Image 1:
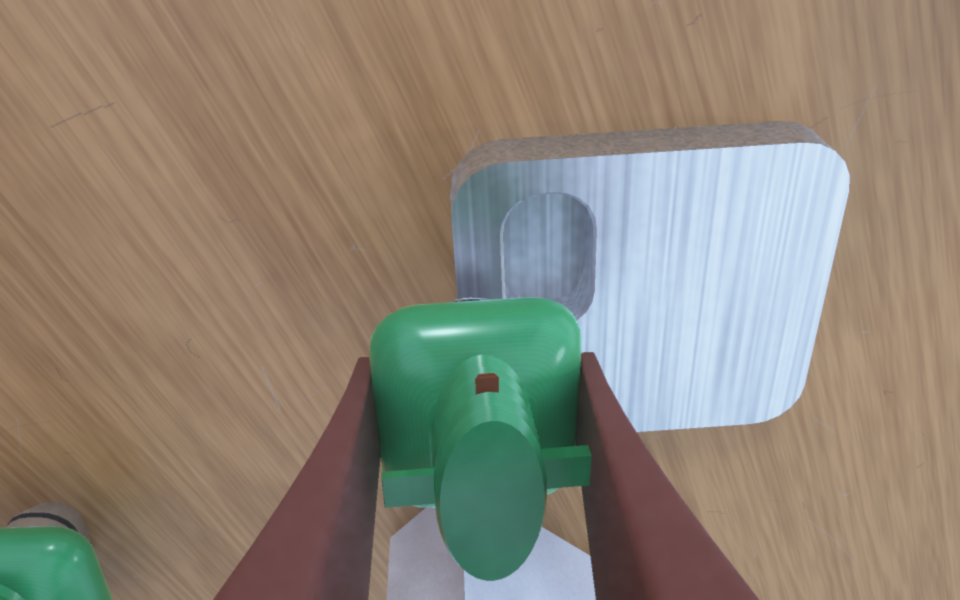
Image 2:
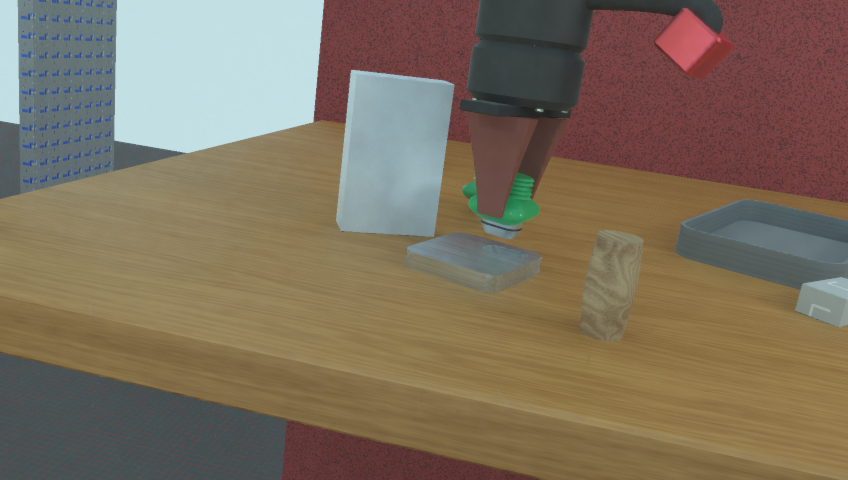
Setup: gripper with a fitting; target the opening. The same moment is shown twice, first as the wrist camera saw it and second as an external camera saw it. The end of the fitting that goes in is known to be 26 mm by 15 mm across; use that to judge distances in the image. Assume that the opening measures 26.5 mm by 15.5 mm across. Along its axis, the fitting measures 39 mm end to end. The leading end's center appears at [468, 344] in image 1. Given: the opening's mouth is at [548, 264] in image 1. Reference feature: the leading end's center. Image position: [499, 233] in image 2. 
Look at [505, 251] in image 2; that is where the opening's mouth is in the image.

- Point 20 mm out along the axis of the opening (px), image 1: [564, 330]
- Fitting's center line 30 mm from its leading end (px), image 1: [485, 462]
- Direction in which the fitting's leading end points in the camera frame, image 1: [-0.10, -0.52, 0.85]
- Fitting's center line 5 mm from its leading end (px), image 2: [501, 226]
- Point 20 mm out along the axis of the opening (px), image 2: [510, 219]
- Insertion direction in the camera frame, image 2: [-0.13, 0.96, 0.26]
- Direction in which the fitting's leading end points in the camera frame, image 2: [-0.12, 0.94, 0.32]
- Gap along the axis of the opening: 5 mm
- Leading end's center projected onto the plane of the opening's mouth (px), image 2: [498, 242]
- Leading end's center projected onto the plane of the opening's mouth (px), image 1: [467, 327]
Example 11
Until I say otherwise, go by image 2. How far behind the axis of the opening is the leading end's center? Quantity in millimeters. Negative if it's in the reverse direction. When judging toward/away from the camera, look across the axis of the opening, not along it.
19
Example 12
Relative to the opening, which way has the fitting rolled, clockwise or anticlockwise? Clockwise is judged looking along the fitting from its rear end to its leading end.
Clockwise
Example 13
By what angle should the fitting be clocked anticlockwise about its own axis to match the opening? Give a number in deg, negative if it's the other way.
2.0
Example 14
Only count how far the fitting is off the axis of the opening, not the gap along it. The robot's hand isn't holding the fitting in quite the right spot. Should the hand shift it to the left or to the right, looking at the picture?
It should shift it to the right.
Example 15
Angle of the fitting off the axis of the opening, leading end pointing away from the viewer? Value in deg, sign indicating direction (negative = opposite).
3.2
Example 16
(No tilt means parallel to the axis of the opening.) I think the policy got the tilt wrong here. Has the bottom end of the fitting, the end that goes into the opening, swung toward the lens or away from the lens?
away
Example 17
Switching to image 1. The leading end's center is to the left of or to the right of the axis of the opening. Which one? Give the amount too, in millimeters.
Left, 16 mm
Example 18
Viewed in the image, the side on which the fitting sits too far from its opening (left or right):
Left
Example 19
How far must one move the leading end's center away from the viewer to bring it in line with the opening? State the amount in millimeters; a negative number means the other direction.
-11
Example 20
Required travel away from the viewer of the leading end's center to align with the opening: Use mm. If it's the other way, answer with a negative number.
-11
